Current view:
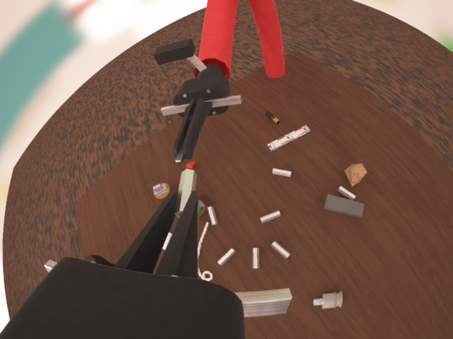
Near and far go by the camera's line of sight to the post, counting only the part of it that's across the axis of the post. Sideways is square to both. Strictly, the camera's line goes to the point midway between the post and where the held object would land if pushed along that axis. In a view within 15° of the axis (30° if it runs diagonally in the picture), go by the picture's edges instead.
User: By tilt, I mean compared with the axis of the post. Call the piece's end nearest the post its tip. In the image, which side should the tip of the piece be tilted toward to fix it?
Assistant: Right
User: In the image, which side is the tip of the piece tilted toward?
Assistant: Left
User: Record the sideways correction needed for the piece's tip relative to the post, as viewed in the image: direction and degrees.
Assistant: Right, 4°
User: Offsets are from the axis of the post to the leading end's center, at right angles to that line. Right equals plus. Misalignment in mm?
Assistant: 12.2 mm
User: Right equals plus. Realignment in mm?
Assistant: -12.2 mm
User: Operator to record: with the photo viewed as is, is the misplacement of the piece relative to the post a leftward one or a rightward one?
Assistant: Rightward
